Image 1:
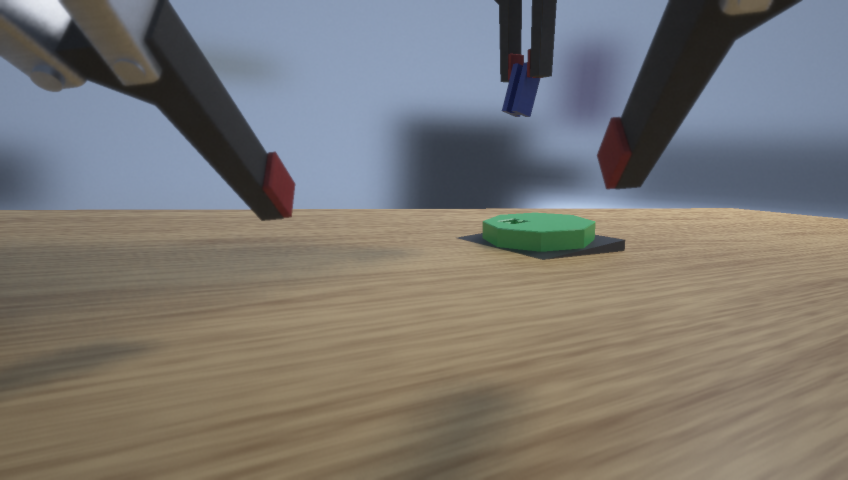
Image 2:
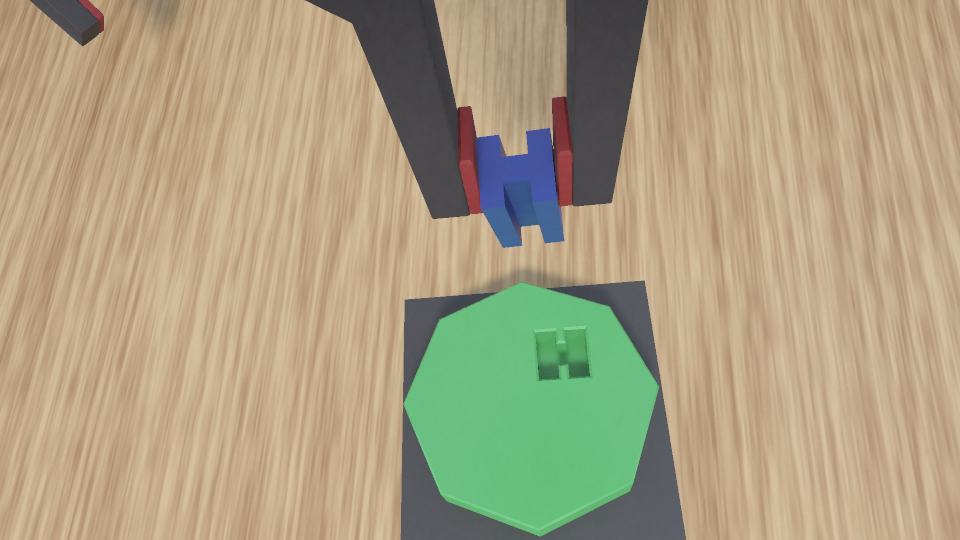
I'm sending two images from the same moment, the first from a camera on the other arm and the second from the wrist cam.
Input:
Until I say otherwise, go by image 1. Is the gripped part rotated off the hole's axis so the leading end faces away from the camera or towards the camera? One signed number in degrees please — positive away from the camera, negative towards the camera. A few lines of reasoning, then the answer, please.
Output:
If it were straight, the gripped part would be seen about 93° from end-on
It's seen about 101° from end-on
Its back end leans 101 - 93 = 8° away from the camera, so its leading end points towards the camera
Final answer: -8

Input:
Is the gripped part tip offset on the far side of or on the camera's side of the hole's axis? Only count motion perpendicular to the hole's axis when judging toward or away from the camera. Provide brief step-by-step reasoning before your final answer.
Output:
Image 1: leading end at (515, 114), hole at (513, 221)
Image 2: leading end at (530, 214), hole at (562, 352)
Let g be the gap along the axis, d the offset away from image 1's camera, and s the offset to the right in image 1
s ≈ 0.4 mm
In image 1 it looks 65.3 mm out along the axis: 0.98 g + 0.17 d = 65.3
In image 2 it looks -5.8 mm across the axis (right is positive): 0.75 d - 0.67 s = -5.8
Solving: g = 67.9 mm, d = -7.4 mm
Final answer: Camera's side

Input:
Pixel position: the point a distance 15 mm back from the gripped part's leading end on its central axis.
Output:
(522, 89)

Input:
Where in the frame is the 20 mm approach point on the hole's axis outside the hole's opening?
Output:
(514, 190)

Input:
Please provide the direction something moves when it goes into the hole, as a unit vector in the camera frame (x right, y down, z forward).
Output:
[0.03, 0.98, 0.22]

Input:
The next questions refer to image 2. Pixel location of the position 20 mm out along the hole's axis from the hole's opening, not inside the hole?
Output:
(561, 325)

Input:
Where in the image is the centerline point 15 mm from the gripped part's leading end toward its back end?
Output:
(523, 193)

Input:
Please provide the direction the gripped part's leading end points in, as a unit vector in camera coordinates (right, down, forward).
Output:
[0.16, 0.20, 0.97]

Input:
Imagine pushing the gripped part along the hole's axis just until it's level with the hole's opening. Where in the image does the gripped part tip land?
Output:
(541, 338)

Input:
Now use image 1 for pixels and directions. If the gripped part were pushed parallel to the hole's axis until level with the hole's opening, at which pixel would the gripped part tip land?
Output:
(514, 223)

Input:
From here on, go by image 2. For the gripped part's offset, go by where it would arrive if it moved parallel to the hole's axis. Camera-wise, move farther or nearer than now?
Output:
Nearer

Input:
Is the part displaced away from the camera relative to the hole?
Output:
Yes

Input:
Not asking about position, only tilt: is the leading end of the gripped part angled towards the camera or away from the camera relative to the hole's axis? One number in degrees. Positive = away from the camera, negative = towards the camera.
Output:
16

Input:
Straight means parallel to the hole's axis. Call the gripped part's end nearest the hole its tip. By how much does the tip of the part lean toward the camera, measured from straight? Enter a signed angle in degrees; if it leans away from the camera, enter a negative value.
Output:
-16°
